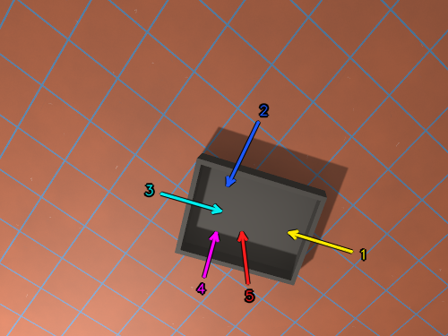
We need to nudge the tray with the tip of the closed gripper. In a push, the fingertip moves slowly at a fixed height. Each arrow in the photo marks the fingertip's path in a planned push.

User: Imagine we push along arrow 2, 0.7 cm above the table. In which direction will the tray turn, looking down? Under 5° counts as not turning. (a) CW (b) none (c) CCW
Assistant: c
